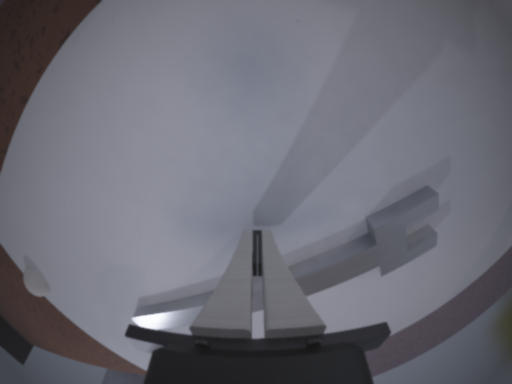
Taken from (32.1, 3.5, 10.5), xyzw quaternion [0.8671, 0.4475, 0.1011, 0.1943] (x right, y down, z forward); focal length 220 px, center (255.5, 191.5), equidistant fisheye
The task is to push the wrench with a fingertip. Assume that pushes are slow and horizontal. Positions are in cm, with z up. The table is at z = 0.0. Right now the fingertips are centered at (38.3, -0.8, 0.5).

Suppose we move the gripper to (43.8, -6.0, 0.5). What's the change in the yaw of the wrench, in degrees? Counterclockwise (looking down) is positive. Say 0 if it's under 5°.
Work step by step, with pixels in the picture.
The push goes from (257, 236) to (244, 310).
In the picture, it goes mostly down.
The center of mass is at (280, 287).
The push's line passes left of the center of mass.
Pushing down, left of the center of mass, turns it counterclockwise.
Answer: 14

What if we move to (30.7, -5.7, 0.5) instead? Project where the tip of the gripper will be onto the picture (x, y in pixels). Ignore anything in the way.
(112, 183)

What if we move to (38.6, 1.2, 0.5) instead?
(290, 223)
